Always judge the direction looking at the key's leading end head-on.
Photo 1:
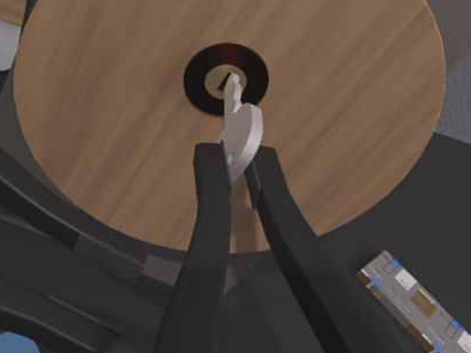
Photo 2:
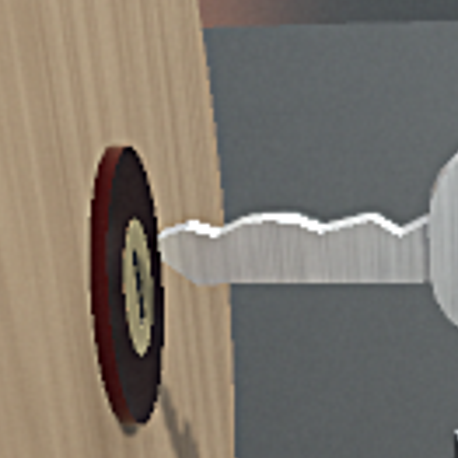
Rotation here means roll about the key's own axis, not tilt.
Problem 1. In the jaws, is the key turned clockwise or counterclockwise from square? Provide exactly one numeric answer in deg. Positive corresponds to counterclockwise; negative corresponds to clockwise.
21

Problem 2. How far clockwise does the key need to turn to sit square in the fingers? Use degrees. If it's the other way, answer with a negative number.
21
